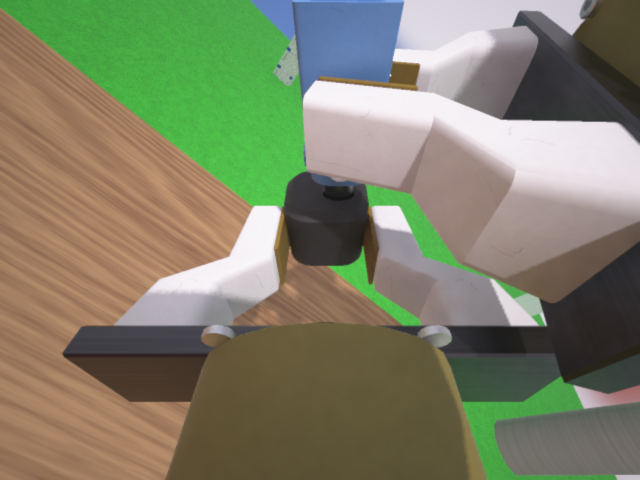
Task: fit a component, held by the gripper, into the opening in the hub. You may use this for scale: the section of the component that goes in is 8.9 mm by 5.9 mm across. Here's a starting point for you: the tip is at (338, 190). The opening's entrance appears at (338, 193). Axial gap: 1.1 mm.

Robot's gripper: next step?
It's lined up and straight, so push it straight in.
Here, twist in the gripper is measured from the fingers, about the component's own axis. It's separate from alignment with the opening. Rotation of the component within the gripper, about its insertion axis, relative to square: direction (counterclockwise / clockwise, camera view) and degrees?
counterclockwise, 15°
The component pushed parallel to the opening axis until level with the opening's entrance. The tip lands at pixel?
(338, 193)
